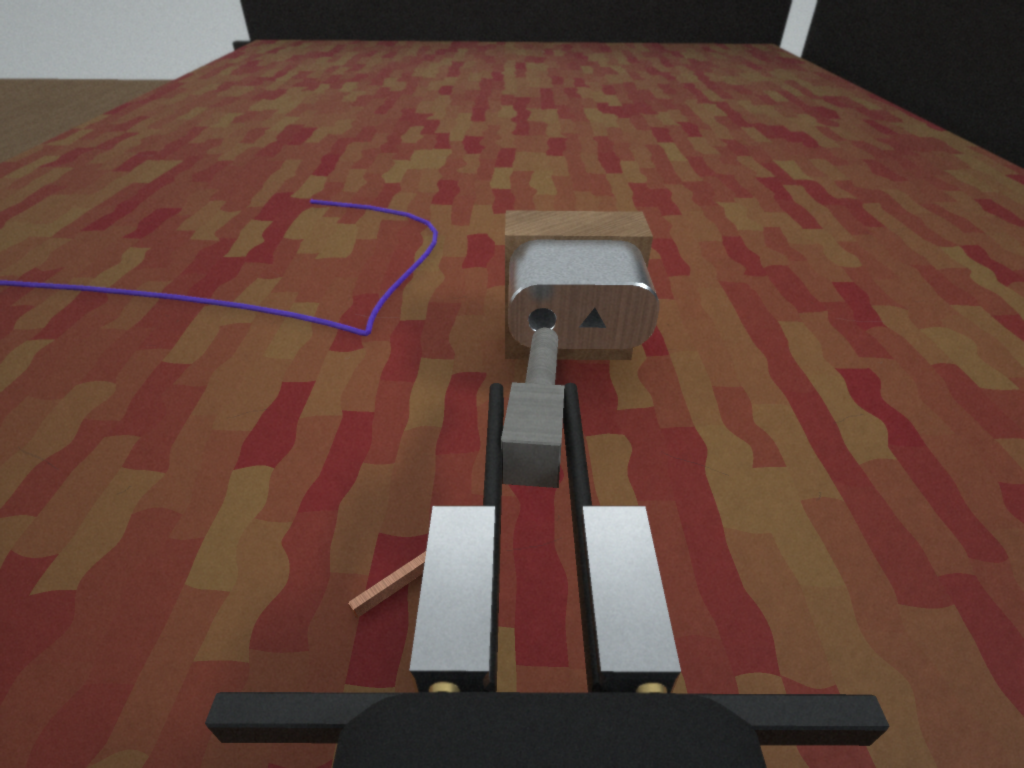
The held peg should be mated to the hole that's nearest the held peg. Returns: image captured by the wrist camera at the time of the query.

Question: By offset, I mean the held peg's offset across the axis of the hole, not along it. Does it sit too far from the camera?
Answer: No.
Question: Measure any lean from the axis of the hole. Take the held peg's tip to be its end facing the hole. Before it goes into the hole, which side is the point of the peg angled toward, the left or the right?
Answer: It's angled toward the right.
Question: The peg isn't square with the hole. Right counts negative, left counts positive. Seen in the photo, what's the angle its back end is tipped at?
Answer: 5°
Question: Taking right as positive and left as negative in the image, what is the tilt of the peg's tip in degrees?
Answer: 5°
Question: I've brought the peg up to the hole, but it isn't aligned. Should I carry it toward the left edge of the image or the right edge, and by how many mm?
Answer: The left edge, 0.8 mm
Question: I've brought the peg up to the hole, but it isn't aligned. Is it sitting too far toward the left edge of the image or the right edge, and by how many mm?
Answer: The right edge, 0.8 mm
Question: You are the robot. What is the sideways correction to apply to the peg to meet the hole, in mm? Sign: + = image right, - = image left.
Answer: -0.8 mm
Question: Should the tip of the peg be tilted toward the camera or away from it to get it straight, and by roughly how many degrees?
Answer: Toward the camera, 7°
